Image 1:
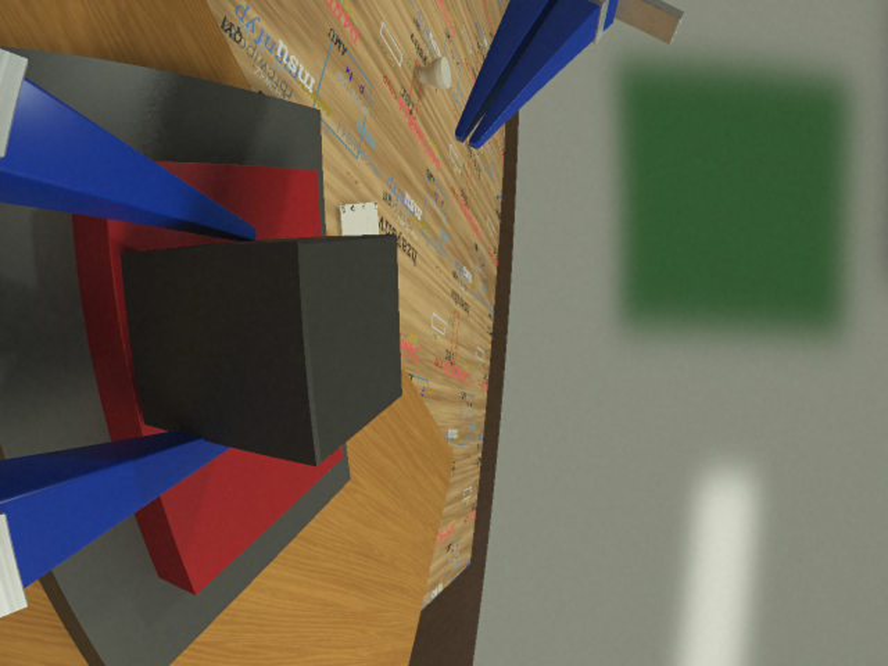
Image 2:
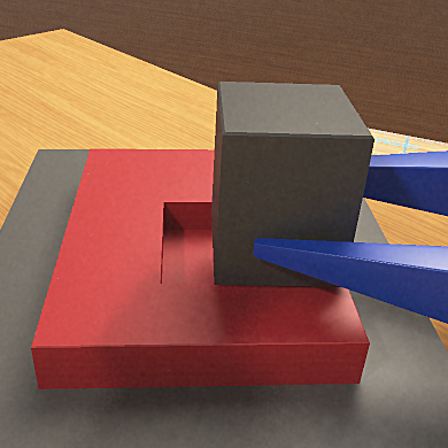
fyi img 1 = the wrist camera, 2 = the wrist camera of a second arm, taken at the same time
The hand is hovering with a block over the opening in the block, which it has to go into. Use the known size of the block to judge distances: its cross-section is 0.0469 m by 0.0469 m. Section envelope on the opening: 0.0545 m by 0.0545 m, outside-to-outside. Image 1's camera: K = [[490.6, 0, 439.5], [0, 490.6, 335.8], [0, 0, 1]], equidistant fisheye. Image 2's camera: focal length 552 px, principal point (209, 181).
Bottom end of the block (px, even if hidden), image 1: (188, 324)
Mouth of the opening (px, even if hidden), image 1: (224, 334)
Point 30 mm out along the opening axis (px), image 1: (297, 338)
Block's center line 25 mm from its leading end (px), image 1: (249, 328)
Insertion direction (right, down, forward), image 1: [-0.95, -0.04, 0.31]
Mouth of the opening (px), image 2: (229, 238)
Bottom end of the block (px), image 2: (271, 248)
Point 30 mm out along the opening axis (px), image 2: (233, 174)
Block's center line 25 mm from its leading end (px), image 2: (278, 194)
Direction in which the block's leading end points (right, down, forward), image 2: [-0.04, 0.87, 0.50]
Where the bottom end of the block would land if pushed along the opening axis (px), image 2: (271, 249)
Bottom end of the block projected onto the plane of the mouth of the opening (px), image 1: (187, 324)
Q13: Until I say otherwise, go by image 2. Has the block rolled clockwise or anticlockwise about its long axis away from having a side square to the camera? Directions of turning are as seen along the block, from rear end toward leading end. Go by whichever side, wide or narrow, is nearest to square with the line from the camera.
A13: Anticlockwise
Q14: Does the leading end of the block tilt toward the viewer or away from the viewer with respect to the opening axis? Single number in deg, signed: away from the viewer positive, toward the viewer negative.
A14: -1
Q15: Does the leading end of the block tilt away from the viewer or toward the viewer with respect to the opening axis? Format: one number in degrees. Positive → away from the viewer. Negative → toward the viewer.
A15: -1
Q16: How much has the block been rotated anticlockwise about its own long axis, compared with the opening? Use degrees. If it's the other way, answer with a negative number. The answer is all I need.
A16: -2
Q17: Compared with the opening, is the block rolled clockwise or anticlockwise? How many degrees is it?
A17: Clockwise, 2 degrees
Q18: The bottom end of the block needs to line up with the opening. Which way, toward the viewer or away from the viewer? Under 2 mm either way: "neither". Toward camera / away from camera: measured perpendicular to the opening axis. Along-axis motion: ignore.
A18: Away
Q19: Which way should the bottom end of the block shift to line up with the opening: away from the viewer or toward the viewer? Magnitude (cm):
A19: Away, 0.4 cm
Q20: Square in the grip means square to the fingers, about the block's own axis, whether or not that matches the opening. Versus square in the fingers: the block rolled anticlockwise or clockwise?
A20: Anticlockwise
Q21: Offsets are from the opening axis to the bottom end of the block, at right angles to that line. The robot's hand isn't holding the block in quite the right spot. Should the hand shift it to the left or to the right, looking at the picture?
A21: It should shift it to the left.
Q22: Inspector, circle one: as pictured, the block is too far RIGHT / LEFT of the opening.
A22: Right
